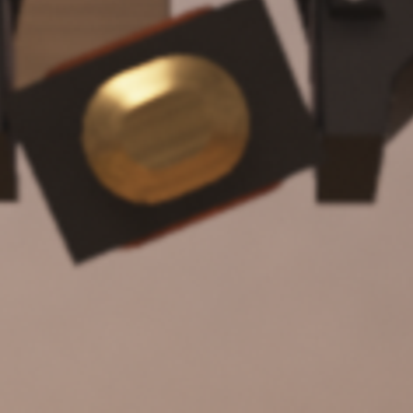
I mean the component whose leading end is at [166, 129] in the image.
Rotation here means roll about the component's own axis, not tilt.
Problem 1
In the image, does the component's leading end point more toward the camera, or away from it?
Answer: Toward
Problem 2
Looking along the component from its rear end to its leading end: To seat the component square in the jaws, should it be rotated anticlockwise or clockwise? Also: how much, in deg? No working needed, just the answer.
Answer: 22° anticlockwise
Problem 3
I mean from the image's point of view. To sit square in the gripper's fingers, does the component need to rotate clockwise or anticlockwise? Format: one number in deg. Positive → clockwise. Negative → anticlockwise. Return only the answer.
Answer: +22
